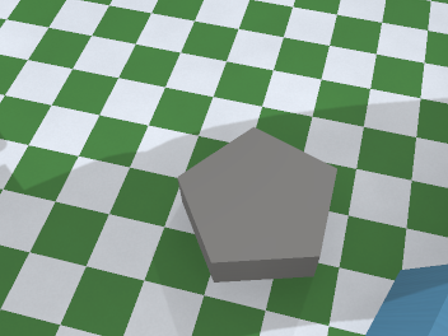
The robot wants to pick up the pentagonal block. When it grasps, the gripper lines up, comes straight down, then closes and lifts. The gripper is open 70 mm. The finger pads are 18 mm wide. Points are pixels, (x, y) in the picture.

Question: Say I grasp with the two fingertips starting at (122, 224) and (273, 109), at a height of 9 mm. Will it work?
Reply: Yes.
